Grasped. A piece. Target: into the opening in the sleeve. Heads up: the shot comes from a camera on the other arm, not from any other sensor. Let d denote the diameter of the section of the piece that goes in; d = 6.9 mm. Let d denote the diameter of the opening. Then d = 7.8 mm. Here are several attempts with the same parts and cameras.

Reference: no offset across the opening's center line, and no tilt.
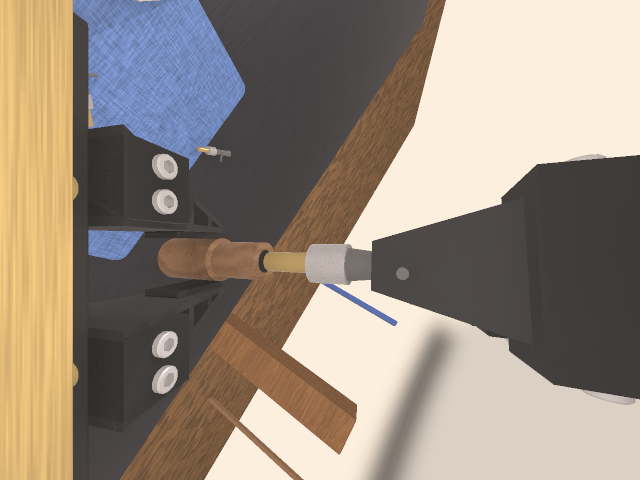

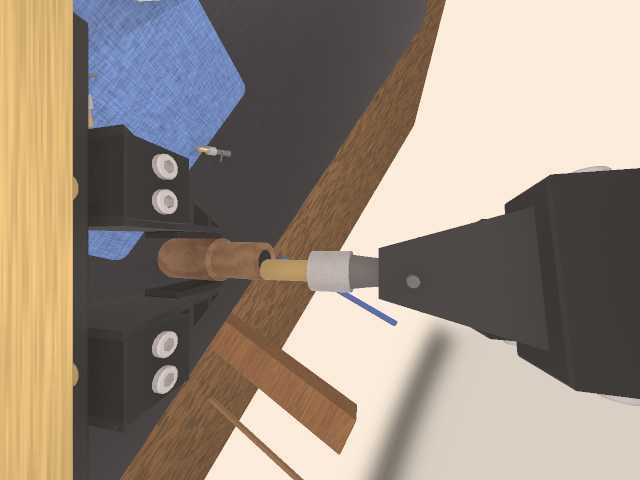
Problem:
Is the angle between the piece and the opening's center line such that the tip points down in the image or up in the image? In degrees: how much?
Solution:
down, 1.5°
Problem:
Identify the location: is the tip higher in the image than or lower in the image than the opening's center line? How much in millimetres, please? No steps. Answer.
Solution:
lower, 2.9 mm
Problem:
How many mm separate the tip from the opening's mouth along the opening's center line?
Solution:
2.5 mm

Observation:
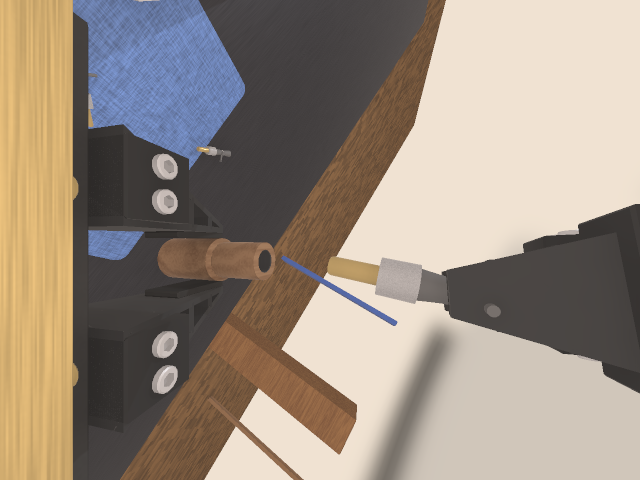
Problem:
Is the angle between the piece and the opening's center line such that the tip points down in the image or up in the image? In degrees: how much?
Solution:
up, 9.6°
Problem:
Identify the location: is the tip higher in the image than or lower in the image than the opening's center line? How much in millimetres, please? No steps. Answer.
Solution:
lower, 0.5 mm
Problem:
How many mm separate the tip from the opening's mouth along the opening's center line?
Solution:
21.8 mm

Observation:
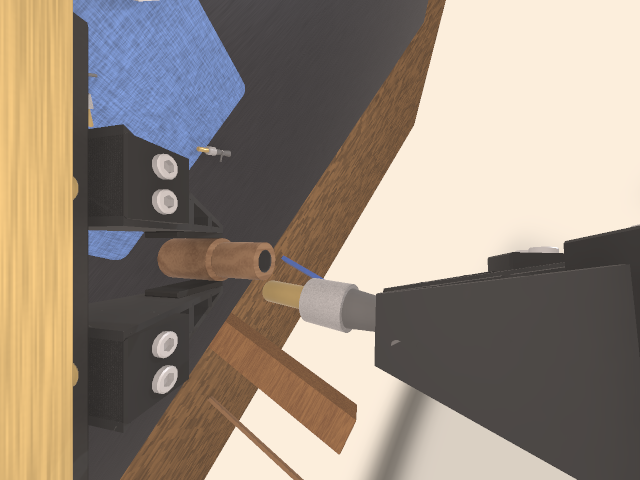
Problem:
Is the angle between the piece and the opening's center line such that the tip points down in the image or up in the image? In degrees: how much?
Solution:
up, 4.5°
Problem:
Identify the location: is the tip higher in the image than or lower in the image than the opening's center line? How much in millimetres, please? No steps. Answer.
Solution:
lower, 9.8 mm
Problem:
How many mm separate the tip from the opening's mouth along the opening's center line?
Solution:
5.1 mm

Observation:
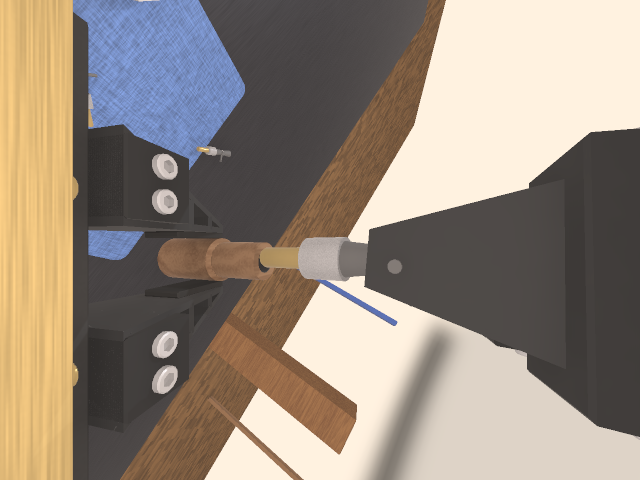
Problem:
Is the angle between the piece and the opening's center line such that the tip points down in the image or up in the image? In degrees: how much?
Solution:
down, 0.3°
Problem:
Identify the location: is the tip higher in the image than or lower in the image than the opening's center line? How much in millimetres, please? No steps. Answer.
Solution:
higher, 1.4 mm
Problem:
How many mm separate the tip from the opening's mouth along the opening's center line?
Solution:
2.1 mm

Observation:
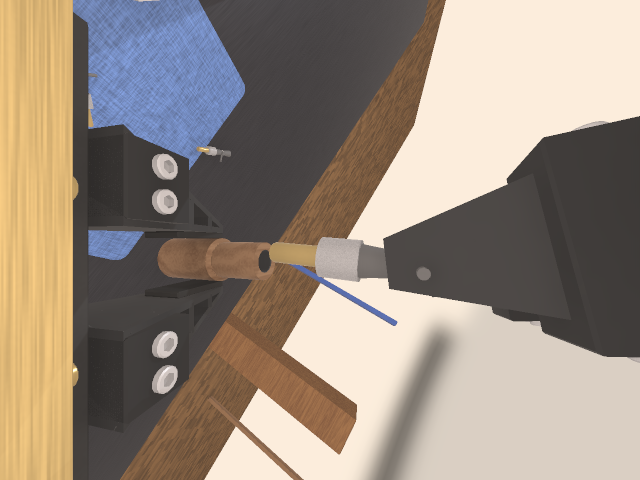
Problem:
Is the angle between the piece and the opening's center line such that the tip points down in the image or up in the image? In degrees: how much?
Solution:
up, 4.1°
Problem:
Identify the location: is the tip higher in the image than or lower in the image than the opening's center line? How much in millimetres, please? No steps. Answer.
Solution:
higher, 3.3 mm
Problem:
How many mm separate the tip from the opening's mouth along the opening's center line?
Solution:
5.3 mm

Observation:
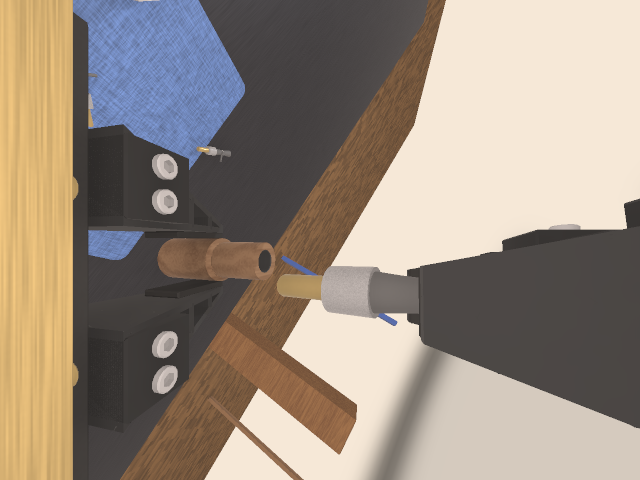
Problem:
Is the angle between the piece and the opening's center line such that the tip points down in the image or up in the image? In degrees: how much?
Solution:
down, 0.5°
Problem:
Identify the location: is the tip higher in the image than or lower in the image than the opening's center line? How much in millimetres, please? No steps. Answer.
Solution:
lower, 7.5 mm
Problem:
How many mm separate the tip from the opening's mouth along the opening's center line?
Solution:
11.6 mm

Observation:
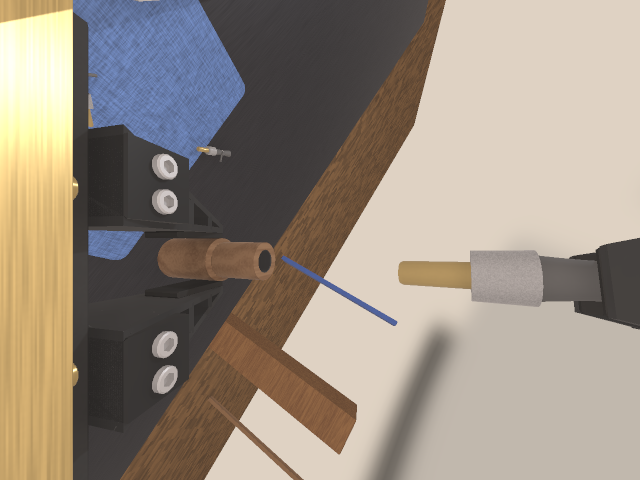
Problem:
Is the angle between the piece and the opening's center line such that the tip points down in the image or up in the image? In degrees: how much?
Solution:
down, 0.5°
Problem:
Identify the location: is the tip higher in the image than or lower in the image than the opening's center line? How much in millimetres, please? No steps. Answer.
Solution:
lower, 1.8 mm
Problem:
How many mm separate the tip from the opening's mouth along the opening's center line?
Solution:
46.2 mm
